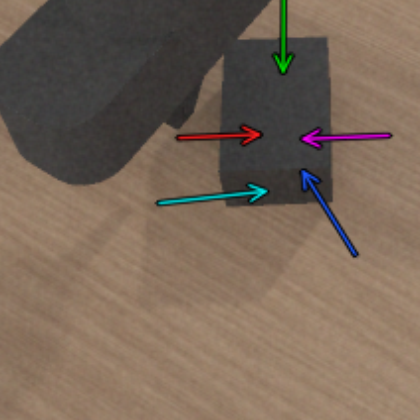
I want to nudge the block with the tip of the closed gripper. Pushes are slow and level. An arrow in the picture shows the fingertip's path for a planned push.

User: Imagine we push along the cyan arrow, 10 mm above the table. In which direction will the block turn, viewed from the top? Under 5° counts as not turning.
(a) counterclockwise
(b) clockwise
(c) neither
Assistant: a
